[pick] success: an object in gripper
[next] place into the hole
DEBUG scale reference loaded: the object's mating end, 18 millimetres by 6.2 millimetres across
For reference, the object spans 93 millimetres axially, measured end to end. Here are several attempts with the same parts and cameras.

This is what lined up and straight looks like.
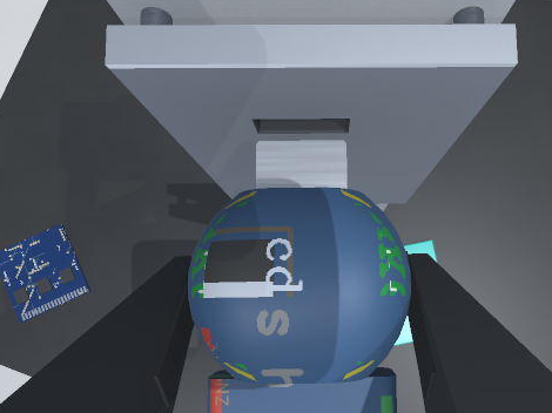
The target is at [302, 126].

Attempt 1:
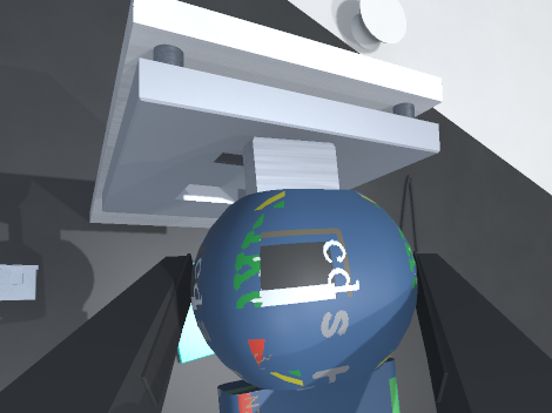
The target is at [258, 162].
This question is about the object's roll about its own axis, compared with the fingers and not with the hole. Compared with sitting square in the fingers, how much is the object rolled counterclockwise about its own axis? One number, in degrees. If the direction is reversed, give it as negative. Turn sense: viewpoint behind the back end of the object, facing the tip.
-29.0

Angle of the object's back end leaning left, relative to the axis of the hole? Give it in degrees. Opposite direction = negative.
-3.8

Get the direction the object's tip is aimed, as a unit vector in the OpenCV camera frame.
[-0.10, -0.99, 0.05]

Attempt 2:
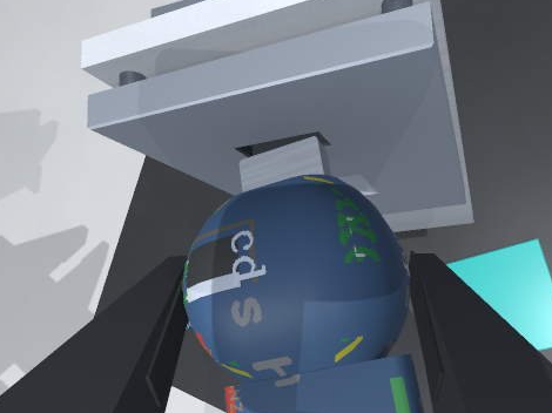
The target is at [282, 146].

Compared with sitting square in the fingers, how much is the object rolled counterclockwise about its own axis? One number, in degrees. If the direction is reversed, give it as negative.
18.3

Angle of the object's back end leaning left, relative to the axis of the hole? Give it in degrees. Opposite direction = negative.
-6.1

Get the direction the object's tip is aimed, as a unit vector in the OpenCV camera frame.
[-0.17, -0.95, 0.26]

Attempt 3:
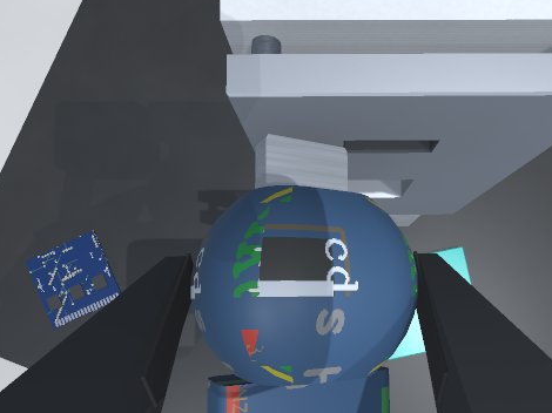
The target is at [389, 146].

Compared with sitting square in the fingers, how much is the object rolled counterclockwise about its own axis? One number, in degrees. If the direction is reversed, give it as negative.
-28.4

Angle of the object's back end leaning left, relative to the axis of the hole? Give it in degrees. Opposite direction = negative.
0.0

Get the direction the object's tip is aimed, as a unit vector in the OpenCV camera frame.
[-0.01, -1.00, 0.10]
